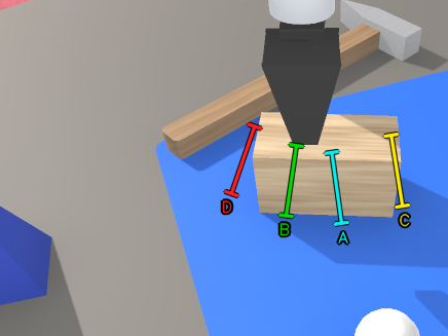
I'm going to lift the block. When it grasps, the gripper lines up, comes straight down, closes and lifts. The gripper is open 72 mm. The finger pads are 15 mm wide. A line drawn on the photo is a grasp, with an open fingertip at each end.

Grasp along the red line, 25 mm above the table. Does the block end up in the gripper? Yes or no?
No
